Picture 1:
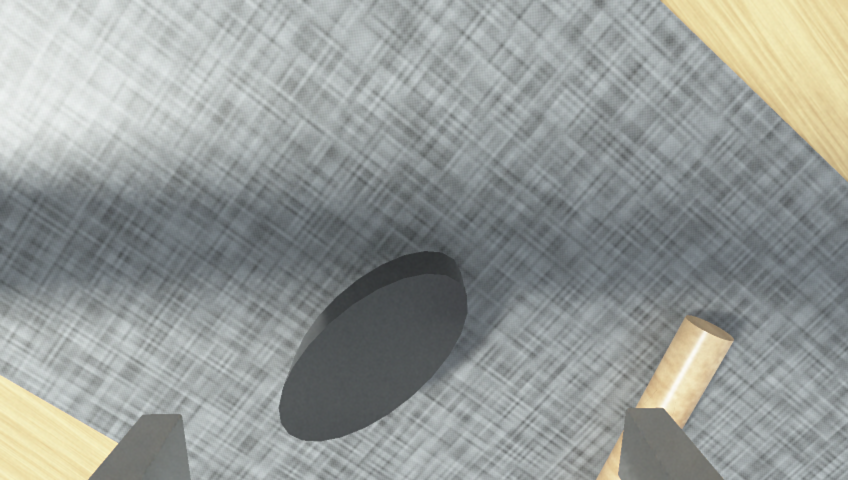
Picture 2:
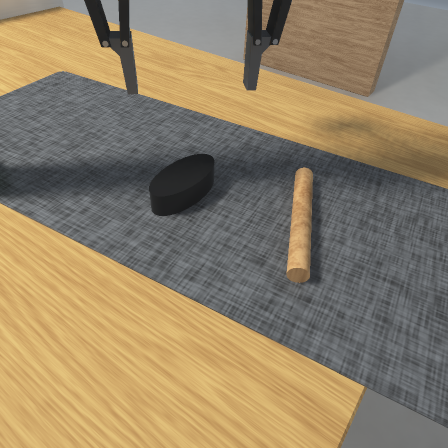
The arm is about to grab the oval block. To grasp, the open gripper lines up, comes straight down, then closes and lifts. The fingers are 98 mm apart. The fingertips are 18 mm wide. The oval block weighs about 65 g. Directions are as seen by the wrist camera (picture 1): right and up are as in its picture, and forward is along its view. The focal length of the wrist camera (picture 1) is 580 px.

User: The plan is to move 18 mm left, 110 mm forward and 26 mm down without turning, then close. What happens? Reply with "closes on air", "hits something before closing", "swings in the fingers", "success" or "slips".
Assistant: slips

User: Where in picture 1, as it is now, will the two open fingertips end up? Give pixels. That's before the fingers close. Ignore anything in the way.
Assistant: (252, 415) and (489, 412)

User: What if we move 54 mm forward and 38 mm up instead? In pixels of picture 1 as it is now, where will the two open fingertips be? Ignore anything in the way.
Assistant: (255, 268) and (563, 266)

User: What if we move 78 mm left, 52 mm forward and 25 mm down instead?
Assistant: (6, 469) and (321, 464)

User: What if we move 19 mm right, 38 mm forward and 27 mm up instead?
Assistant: (306, 307) and (642, 305)

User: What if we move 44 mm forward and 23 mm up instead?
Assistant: (247, 320) and (572, 317)
